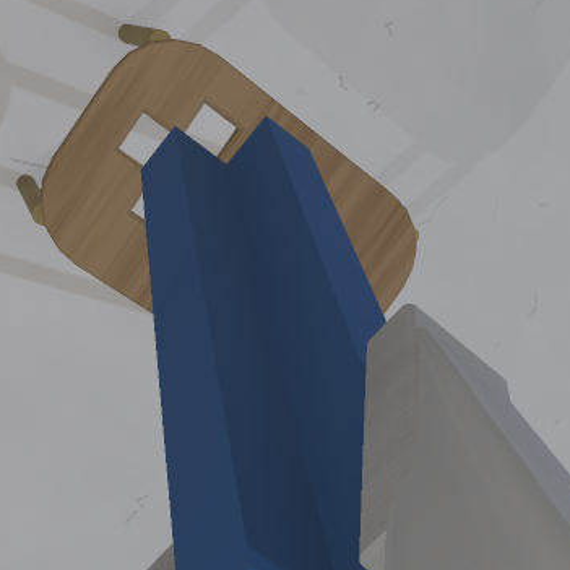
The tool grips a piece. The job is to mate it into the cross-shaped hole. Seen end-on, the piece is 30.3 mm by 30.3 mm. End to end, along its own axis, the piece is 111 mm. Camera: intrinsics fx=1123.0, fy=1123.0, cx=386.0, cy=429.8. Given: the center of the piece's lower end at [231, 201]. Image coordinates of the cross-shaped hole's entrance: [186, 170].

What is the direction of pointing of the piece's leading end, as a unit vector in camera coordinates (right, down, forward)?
[-0.21, -0.55, 0.81]

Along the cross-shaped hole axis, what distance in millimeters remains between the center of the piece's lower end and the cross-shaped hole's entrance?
Unclear from nearly end-on: probably 61 to 90 mm. A look from the side would help.

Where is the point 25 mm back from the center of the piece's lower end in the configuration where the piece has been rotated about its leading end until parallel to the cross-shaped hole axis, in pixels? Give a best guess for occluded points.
[271, 228]

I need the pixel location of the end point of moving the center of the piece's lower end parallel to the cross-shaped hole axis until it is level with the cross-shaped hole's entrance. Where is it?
[144, 142]

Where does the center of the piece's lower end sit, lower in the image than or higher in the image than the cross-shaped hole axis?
Higher

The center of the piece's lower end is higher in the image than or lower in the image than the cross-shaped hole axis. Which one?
Higher

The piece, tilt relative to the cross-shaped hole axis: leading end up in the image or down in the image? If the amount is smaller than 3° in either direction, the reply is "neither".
Up

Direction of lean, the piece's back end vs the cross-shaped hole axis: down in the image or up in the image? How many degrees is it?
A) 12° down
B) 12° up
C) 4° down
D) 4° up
A

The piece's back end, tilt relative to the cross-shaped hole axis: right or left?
Left

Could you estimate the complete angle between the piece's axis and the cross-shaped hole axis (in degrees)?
15

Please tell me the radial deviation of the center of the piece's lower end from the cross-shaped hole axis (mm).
12
